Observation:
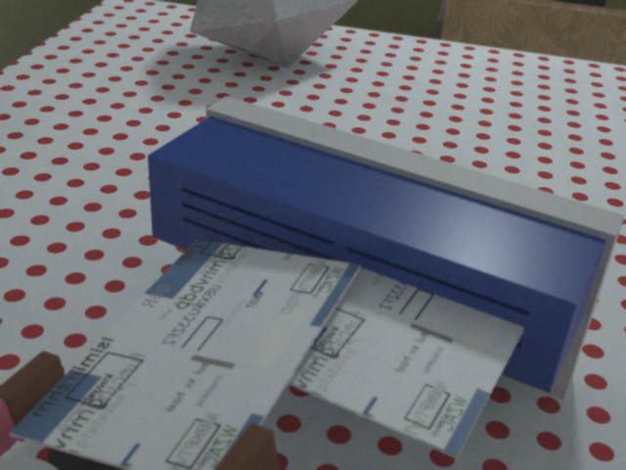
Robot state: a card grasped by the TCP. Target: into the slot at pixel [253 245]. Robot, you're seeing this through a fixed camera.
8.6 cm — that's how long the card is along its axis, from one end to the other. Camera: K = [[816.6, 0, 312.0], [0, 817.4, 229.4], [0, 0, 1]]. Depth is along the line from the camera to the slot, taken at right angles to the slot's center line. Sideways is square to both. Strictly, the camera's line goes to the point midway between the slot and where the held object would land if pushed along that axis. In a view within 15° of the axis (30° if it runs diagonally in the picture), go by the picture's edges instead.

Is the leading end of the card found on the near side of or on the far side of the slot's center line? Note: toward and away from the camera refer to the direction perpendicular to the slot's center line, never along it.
near side

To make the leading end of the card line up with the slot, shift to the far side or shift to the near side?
far side

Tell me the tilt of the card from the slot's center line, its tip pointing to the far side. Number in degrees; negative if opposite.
3

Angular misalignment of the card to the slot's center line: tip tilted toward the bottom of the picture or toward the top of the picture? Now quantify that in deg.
up, 6 deg

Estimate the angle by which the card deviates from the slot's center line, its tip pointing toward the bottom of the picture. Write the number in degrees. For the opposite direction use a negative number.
-6

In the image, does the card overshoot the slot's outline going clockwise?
No.

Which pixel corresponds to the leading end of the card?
(275, 252)

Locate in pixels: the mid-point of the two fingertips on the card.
(154, 408)

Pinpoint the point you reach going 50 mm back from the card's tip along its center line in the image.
(190, 358)

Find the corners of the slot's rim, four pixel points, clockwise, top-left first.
(184, 217), (328, 271), (328, 275), (184, 221)

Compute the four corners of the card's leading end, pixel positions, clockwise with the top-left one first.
(200, 239), (356, 263), (356, 266), (201, 241)

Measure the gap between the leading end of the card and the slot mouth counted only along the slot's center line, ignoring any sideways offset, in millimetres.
6.8 mm

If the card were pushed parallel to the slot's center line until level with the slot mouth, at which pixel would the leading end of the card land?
(287, 241)

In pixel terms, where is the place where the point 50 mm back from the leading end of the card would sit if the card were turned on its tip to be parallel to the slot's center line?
(172, 348)

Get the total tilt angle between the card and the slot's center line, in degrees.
6 deg
